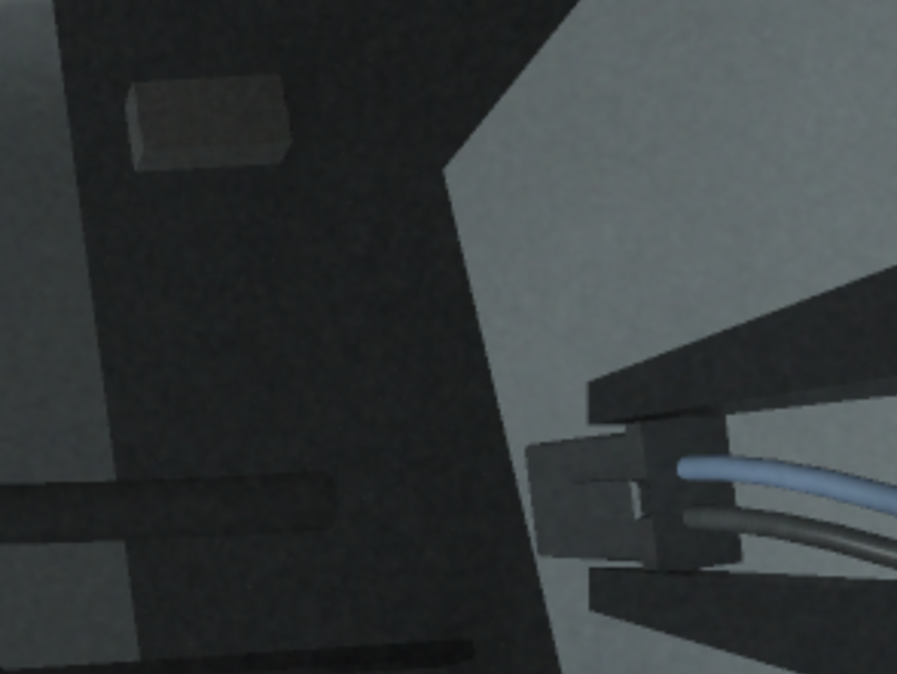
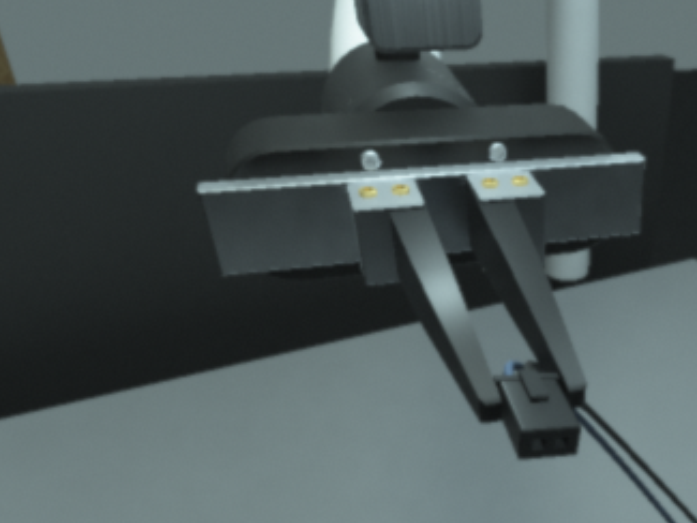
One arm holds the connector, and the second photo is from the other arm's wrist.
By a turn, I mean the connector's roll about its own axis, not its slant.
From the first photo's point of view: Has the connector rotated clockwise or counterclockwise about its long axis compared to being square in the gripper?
Counterclockwise

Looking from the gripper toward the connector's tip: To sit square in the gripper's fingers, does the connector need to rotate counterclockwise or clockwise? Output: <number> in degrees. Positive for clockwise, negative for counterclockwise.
7

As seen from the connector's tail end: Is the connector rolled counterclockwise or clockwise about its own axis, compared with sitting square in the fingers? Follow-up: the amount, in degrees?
Counterclockwise, 7°

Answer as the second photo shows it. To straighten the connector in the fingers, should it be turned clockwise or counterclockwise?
Counterclockwise
